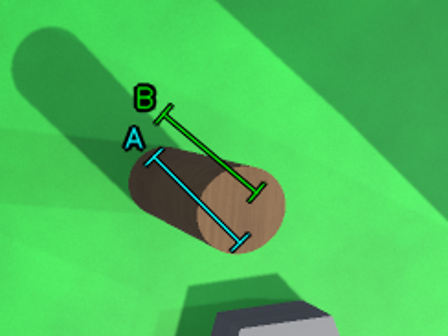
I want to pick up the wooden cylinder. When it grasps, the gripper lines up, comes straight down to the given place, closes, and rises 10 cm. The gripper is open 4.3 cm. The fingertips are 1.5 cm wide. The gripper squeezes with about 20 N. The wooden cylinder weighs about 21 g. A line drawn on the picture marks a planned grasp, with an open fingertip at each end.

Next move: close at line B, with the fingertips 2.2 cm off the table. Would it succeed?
Yes.
